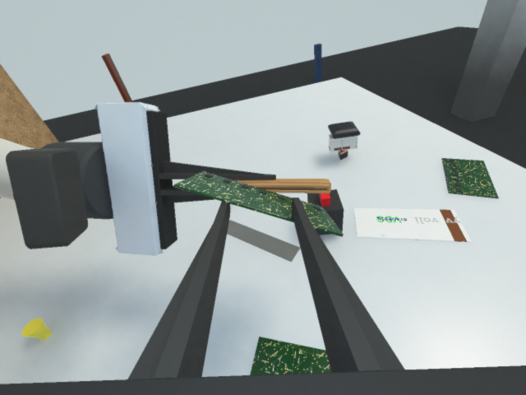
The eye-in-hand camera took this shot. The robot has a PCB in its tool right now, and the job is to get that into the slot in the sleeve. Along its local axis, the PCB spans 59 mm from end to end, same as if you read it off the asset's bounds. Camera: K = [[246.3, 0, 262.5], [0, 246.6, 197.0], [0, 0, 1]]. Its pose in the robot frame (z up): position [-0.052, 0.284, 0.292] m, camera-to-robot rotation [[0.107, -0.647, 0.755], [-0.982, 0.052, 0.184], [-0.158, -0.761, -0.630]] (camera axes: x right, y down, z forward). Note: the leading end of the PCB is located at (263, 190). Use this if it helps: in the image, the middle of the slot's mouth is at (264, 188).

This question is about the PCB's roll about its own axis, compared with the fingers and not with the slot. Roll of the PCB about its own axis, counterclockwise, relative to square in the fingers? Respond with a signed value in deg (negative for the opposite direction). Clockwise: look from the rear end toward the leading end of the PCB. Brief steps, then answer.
Across its leading end, its midline runs from (206, 173) to (319, 206)
Square in the fingers, that would run from (204, 190) to (322, 189)
So it's rolled about 18° clockwise
=> -18

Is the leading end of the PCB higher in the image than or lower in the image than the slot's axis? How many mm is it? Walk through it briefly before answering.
Leading end at (263, 190), slot at (264, 188)
Gap along the axis ≈ 6.3 mm
Pushed straight in, it lands at (264, 188)
Its miss has a component of 0.0 px toward the top of the picture
Scale that way ≈ 1.2 px/mm
Offset = 0.0 / 1.2 = 0.0 mm
=> 0.0 mm

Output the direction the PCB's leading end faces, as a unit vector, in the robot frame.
[0.89, 0.13, -0.45]

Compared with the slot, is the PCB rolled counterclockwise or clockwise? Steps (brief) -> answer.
Across its leading end, its midline runs from (206, 173) to (319, 206)
Matched to the slot, that would run from (204, 190) to (322, 189)
So it's rolled about 18° clockwise
=> Clockwise

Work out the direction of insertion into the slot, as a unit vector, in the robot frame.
[0.89, 0.00, -0.46]

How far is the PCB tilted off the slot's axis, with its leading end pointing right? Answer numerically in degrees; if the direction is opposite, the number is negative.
-8

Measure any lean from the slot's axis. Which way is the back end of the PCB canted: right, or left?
It's canted right.
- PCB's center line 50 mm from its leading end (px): (260, 206)
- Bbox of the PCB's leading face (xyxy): [205, 172, 319, 207]
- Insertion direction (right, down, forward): [0.17, -0.23, 0.96]
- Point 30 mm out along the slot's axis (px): (257, 196)
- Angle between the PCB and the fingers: 12°
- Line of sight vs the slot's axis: 15°
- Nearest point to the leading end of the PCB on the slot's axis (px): (263, 190)
